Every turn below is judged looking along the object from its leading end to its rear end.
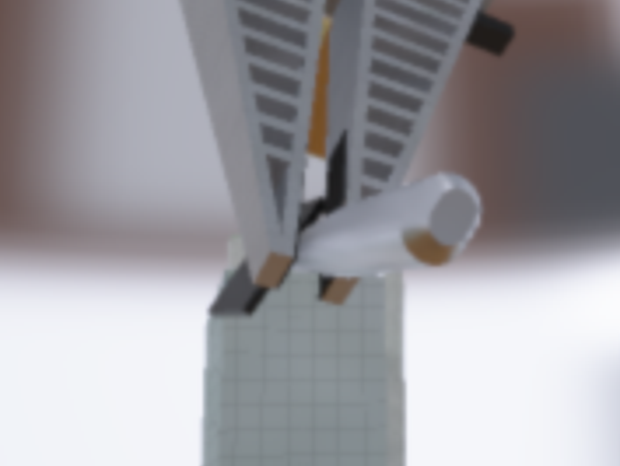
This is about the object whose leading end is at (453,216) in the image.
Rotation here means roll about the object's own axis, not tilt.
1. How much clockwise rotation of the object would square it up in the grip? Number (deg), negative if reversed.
-19.9
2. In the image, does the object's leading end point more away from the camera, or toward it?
toward
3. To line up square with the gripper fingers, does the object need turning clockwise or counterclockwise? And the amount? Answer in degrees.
counterclockwise, 19.9 degrees
